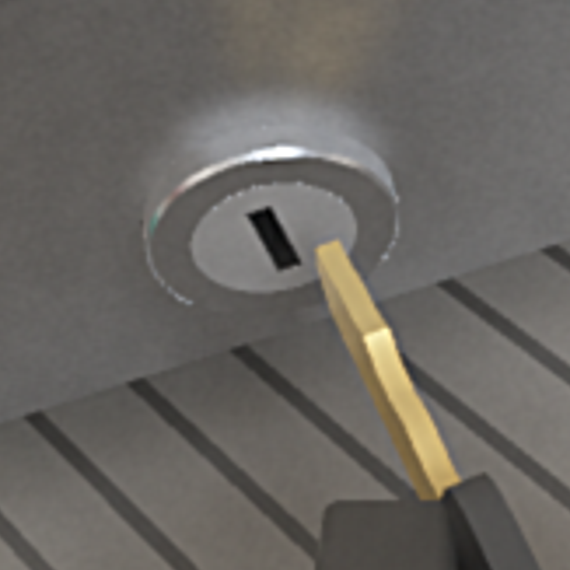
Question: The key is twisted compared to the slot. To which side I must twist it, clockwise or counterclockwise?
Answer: Counterclockwise
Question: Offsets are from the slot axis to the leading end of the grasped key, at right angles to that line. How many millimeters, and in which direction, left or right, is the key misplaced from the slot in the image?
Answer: 4.3 mm, right
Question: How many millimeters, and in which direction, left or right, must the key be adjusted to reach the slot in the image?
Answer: 4.3 mm, left
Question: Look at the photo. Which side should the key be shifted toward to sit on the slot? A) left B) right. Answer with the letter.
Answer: A
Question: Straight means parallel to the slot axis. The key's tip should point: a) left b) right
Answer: b
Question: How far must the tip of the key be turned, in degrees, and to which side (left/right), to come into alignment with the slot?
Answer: 13 degrees, right
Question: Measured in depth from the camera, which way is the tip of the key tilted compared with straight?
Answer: Toward the camera
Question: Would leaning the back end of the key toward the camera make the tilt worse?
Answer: No
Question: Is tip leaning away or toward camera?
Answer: toward
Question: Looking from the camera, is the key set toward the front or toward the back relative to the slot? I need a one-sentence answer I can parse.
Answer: It is set toward the front.
